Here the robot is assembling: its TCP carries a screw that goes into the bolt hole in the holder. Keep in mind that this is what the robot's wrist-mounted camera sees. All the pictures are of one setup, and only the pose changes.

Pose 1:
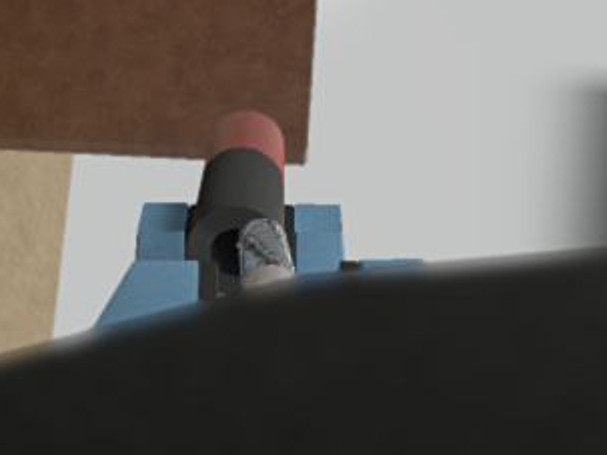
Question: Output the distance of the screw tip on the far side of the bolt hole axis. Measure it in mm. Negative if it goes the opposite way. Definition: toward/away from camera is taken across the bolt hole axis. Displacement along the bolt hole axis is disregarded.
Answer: -1.9
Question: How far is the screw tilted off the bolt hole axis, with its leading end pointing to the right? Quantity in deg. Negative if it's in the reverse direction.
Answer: -3

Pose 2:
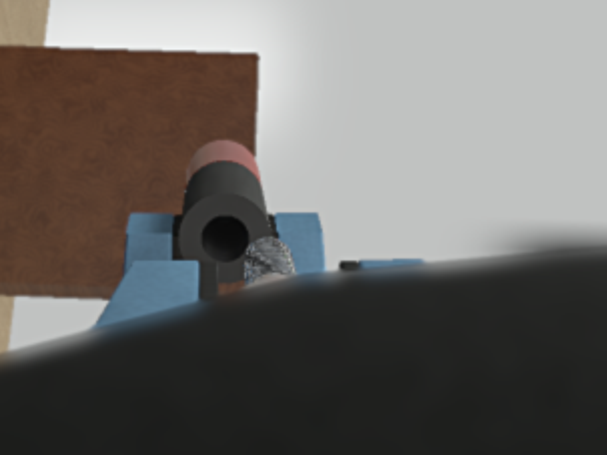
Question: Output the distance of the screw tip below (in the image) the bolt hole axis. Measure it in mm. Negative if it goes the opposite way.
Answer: 0.8
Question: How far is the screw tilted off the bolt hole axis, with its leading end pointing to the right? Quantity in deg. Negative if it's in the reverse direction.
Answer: 1

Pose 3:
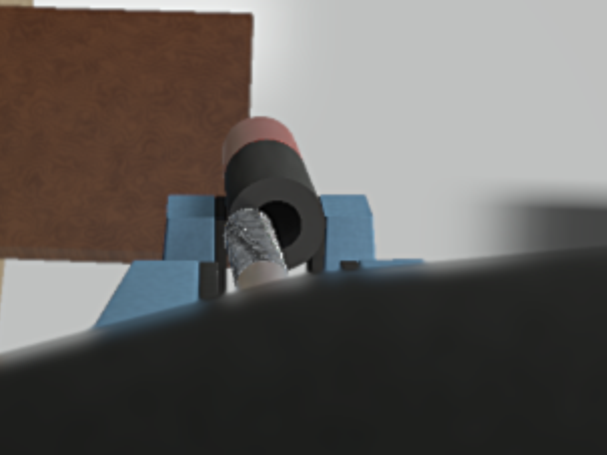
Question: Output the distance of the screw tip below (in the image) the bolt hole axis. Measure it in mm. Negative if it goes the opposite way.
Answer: 0.5
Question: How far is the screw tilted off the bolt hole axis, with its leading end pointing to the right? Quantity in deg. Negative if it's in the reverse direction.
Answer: -3

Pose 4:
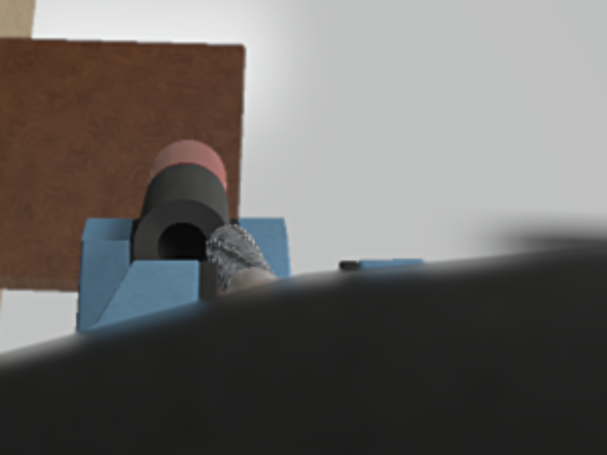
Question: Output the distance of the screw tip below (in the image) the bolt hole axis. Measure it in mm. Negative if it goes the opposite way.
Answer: 0.0
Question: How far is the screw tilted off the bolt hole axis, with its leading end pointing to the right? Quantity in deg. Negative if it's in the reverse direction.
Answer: -6

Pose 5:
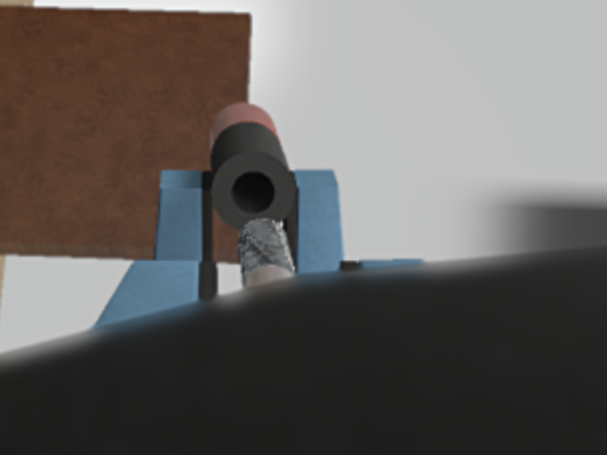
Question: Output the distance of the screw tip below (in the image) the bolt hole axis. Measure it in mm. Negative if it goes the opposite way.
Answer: 0.0
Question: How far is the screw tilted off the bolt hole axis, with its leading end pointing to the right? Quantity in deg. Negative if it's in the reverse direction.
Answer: 0

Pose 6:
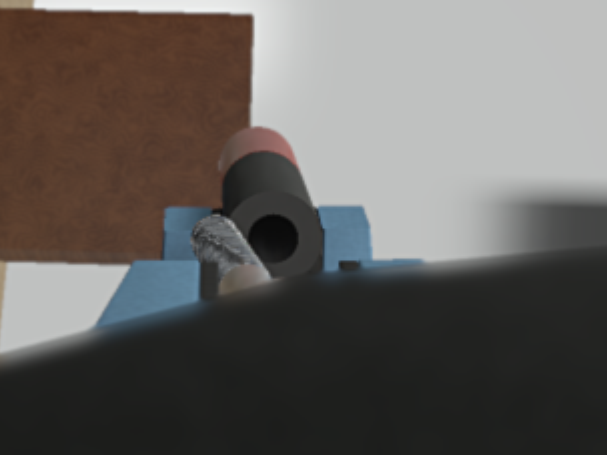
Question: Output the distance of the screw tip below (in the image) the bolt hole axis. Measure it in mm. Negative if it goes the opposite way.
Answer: -0.2
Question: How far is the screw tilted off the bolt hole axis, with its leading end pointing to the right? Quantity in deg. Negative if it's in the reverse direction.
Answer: -9

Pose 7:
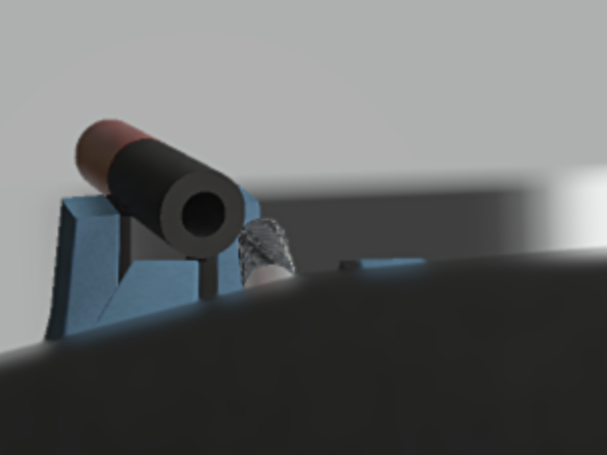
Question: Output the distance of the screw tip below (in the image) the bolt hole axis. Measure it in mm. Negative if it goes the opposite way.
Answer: 0.2
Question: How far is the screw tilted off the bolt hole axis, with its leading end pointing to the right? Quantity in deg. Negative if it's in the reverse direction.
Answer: 19

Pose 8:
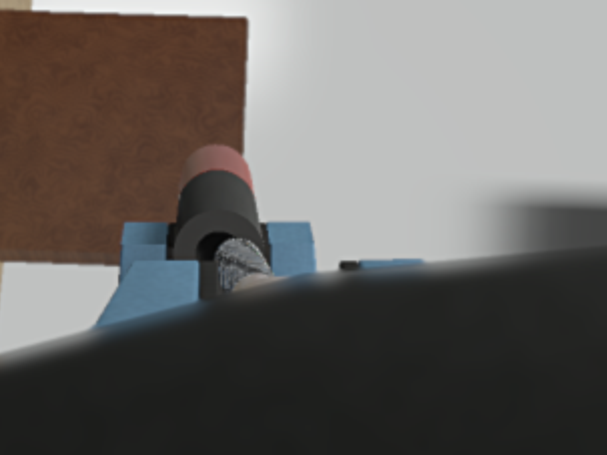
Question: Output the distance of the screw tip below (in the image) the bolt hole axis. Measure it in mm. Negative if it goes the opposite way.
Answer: -2.1
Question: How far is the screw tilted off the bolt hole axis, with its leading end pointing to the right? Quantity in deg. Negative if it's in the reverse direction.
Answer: -4
